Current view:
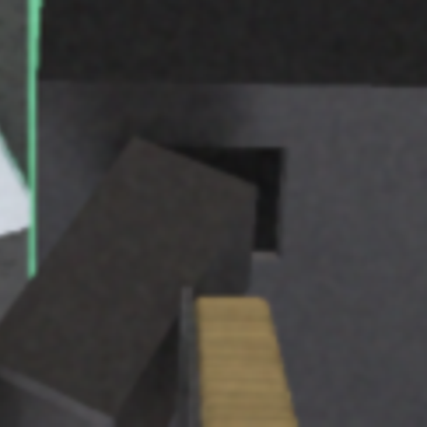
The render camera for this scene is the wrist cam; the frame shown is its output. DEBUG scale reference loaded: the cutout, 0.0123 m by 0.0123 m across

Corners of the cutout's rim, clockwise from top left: [146, 148], [283, 151], [275, 256], [143, 254]
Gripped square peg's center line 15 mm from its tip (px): [115, 327]
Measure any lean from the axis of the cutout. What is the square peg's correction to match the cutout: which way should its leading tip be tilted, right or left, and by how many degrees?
Left, 28.4 degrees
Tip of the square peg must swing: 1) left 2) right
1
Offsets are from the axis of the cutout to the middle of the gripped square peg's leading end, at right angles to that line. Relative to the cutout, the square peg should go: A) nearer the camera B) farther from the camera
B
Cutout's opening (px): [212, 203]
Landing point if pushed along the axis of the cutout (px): [192, 174]
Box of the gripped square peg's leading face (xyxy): [139, 139, 253, 273]
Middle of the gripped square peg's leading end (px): [194, 206]
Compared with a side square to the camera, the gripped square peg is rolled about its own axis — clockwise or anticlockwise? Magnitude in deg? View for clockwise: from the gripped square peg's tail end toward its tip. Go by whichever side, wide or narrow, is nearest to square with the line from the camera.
Anticlockwise, 21.0 degrees
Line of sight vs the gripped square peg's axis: 50.6 degrees
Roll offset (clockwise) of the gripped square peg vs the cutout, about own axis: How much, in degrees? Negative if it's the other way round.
+0.9
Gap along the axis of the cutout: 0.0041 m
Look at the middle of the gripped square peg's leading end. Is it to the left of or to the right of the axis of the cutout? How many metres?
Left, 0.0016 m
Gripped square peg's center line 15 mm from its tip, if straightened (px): [203, 337]
